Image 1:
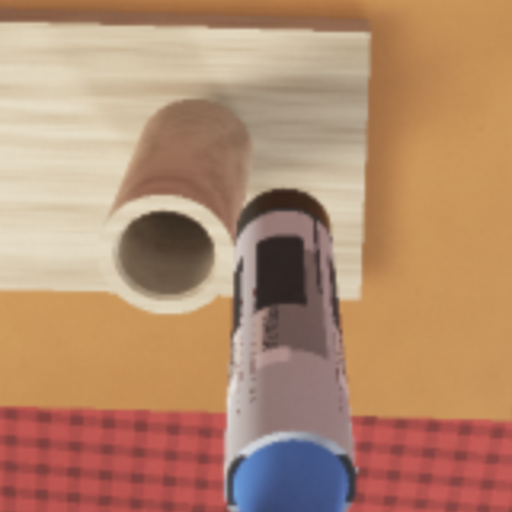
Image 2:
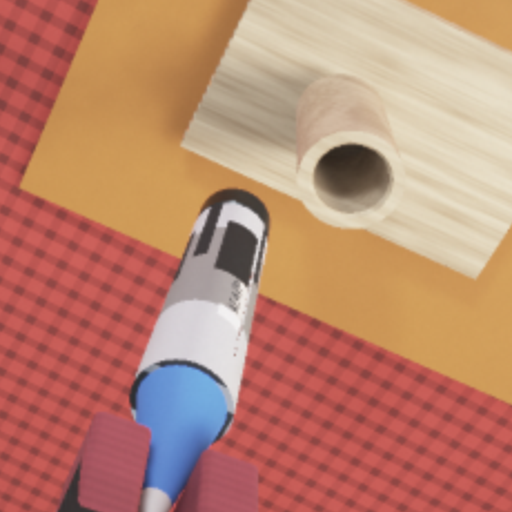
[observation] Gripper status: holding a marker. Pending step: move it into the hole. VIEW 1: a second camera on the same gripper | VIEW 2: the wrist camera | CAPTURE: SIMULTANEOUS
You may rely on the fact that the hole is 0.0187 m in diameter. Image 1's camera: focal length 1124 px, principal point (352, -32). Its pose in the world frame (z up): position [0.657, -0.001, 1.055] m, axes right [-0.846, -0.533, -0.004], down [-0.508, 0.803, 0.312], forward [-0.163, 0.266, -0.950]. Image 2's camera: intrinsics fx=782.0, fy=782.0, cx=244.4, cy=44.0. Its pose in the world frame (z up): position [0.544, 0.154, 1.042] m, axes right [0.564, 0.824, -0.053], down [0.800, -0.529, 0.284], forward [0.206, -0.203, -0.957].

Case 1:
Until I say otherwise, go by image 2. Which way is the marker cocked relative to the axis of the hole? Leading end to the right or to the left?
right

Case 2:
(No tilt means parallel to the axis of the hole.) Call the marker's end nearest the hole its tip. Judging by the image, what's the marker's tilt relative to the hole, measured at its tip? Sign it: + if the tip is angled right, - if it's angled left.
4°

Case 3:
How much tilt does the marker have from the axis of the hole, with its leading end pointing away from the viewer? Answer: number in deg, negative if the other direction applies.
+2

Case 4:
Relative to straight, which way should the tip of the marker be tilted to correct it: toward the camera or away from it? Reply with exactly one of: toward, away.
toward

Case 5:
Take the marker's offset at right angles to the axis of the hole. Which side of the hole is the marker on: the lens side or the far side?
the far side

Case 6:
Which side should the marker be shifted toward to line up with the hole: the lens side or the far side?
the lens side

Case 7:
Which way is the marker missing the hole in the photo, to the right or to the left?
It's missing it to the left.

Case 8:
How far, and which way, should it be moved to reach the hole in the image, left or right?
27 mm right
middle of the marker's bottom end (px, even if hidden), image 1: (283, 227)
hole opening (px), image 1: (165, 255)
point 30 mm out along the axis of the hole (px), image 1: (136, 356)
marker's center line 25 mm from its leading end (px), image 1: (285, 312)
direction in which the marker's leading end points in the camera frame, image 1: [-0.07, -0.31, 0.95]
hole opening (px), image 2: (351, 180)
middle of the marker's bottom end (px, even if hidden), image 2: (235, 219)
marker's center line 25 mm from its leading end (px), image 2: (218, 278)
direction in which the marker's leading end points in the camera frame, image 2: [0.12, -0.26, 0.96]
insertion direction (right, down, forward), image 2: [0.05, -0.28, 0.96]
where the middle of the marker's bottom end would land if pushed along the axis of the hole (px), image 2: (238, 192)
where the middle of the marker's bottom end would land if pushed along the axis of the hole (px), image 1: (288, 188)
